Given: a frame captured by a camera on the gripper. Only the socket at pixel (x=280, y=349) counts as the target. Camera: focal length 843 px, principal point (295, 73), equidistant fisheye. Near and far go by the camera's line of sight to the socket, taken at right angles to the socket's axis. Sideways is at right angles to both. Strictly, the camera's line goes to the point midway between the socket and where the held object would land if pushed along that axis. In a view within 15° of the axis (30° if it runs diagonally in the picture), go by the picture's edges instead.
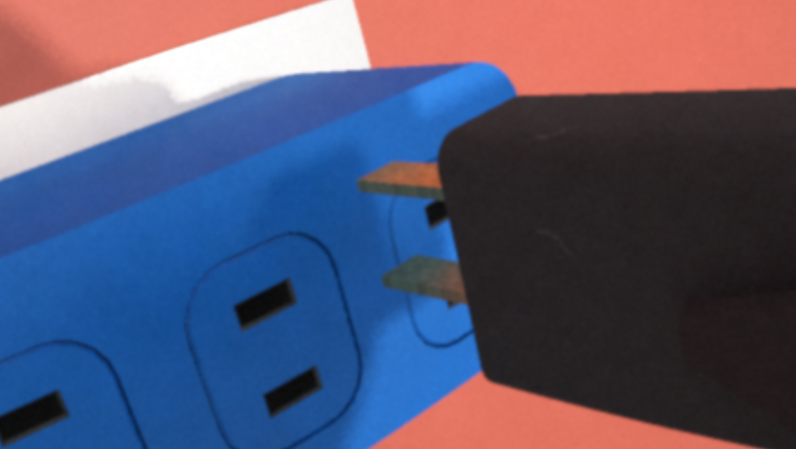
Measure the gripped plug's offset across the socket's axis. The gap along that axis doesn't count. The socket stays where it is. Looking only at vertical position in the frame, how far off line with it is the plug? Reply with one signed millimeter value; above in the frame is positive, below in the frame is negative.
+18.6 mm
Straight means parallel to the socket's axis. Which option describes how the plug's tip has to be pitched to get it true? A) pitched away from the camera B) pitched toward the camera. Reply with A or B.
A
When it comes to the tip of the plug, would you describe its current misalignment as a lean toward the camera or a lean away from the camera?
Toward
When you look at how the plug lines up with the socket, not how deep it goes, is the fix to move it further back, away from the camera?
No
